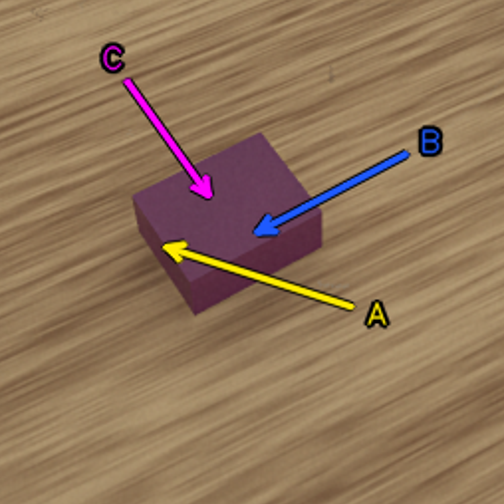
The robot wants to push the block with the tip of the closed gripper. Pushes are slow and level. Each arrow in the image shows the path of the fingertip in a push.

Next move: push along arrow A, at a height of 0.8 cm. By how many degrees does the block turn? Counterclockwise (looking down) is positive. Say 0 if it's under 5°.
-40
